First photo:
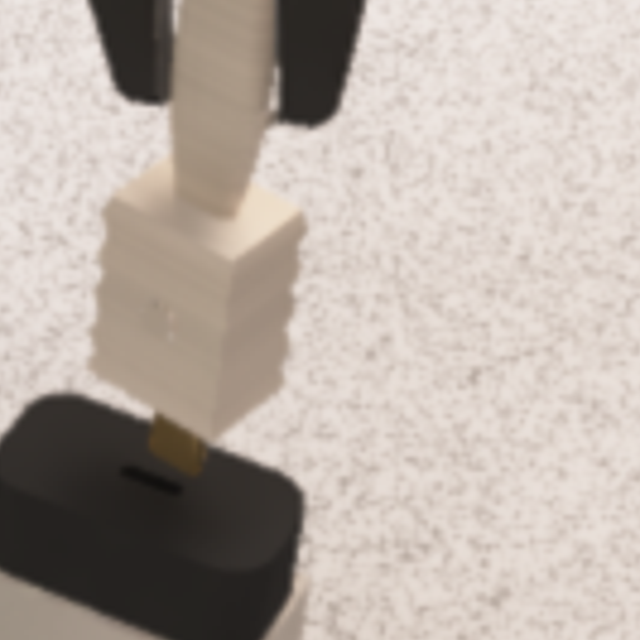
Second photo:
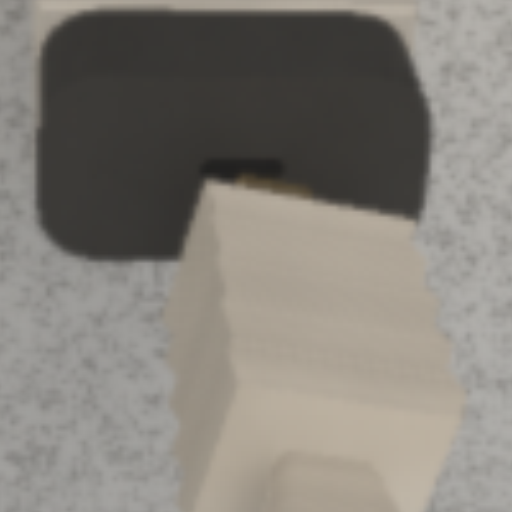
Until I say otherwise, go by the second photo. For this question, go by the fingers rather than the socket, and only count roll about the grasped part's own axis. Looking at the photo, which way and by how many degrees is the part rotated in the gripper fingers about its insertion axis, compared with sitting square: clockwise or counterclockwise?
clockwise, 16°
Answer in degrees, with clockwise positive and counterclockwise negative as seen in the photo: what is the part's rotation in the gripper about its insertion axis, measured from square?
+16°
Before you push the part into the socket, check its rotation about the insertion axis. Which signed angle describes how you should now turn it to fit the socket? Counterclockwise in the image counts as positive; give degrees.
+13°
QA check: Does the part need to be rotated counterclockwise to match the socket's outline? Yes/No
Yes
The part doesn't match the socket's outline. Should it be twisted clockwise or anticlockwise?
anticlockwise
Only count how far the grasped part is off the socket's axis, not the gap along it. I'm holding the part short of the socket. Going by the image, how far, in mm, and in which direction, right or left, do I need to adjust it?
2.9 mm, left
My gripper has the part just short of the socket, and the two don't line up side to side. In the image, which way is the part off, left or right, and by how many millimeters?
Right, 2.9 mm
